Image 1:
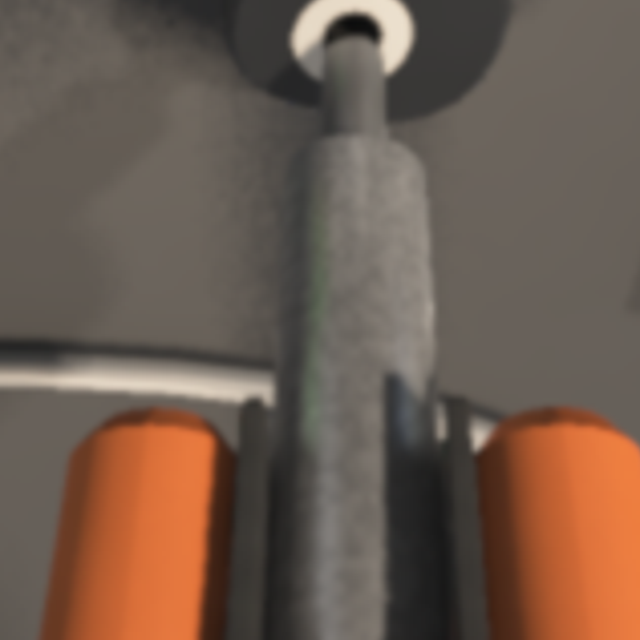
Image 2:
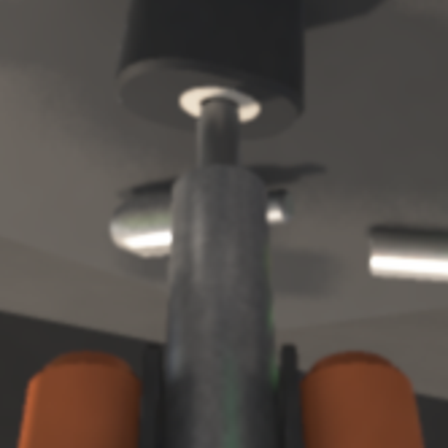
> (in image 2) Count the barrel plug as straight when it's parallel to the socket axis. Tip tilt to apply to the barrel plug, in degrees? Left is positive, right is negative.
-4.8°
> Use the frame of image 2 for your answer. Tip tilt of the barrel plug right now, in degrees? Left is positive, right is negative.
+4.8°
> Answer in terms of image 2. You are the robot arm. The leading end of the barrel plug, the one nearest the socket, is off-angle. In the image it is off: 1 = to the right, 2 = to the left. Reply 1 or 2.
2
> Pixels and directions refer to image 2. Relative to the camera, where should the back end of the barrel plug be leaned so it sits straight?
Away from the camera
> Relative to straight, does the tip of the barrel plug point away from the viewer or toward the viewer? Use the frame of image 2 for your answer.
away
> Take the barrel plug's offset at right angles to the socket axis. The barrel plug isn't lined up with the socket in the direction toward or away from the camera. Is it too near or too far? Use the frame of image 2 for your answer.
Too near
